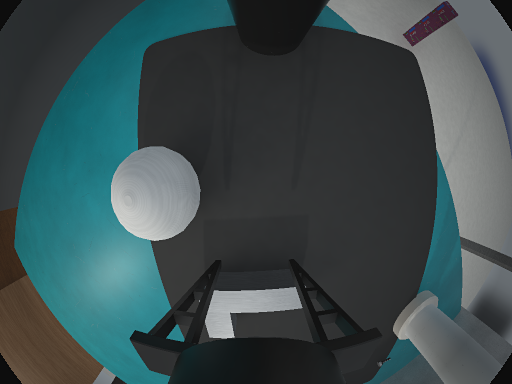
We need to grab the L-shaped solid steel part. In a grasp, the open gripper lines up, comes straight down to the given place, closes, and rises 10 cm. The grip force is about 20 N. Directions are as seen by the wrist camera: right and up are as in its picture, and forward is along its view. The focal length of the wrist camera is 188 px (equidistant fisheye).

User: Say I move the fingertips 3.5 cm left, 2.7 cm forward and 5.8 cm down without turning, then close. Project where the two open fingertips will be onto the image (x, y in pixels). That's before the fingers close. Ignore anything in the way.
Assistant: (195, 303) and (244, 306)

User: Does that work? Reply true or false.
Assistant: true

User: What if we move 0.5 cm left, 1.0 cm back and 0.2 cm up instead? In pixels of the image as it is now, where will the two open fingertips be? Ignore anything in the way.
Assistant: (211, 265) and (283, 265)

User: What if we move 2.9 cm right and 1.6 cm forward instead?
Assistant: (259, 256) and (318, 253)
